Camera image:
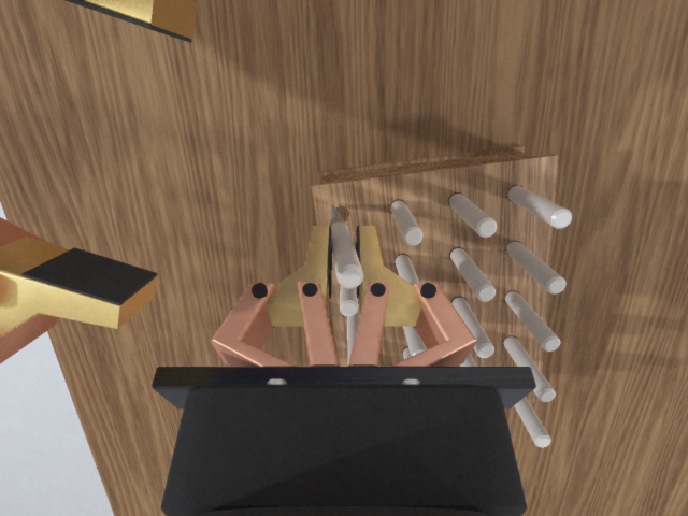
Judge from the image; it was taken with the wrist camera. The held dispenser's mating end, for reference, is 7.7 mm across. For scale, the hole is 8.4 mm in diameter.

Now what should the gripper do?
Tilt the held dispenser's tail end 5.3 degrees to the left, pivoting on its tip. Move the held dispenser 4.4 mm to the right and 4.5 mm further from the camera. Then guide it straight in.
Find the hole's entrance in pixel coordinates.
(341, 214)
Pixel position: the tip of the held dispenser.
(332, 206)
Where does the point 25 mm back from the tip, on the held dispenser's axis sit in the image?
(336, 221)
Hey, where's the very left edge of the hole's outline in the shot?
(332, 214)
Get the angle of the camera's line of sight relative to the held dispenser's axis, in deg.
15.2
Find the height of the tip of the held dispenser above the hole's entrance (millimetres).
2.2
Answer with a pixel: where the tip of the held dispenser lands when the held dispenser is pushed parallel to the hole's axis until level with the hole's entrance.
(332, 205)
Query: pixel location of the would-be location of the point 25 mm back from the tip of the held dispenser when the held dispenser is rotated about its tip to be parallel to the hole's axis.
(331, 221)
